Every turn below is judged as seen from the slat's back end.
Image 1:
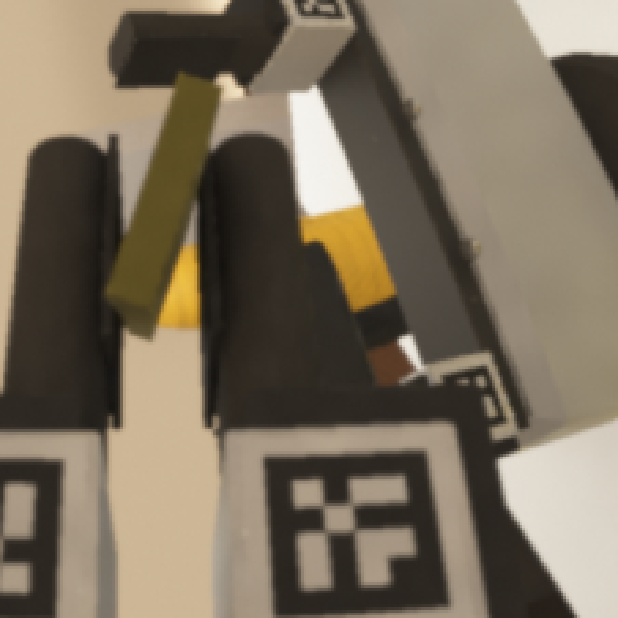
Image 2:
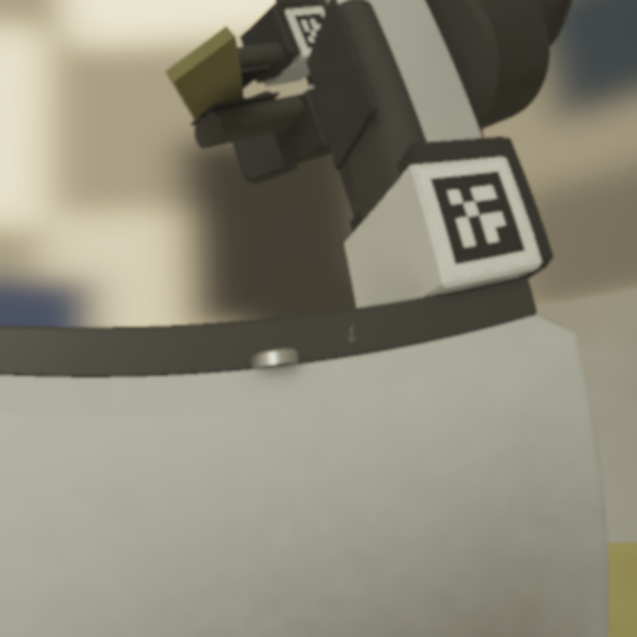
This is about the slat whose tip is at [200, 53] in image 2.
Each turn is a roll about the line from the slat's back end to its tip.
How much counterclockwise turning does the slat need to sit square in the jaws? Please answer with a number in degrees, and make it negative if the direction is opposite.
19
